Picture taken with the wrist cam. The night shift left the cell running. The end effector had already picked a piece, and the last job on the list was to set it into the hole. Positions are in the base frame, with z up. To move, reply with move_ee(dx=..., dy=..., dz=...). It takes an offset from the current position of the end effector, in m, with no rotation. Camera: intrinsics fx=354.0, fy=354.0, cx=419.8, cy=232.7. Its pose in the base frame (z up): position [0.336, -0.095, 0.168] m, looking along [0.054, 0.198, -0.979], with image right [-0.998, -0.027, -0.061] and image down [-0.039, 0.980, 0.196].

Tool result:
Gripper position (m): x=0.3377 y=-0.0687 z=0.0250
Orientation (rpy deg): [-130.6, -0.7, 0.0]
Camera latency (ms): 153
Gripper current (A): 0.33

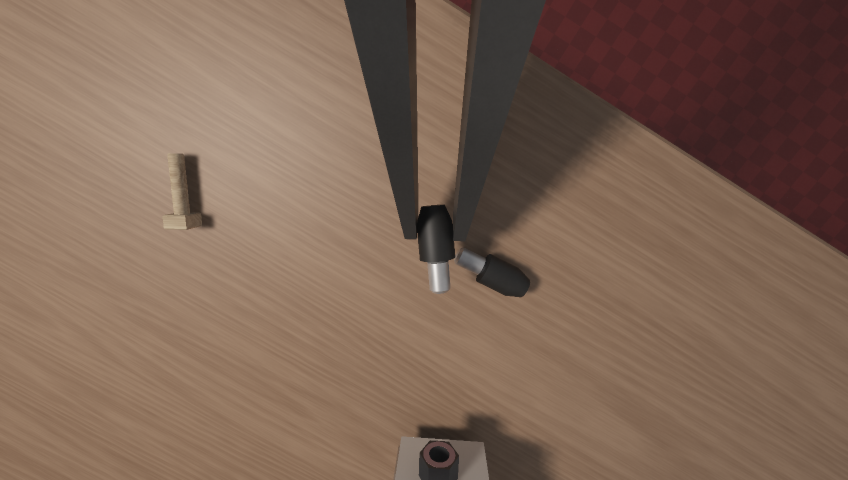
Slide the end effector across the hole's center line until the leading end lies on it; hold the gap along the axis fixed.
move_ee(dx=-0.0024, dy=0.0000, dz=0.0045)
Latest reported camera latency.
153 ms
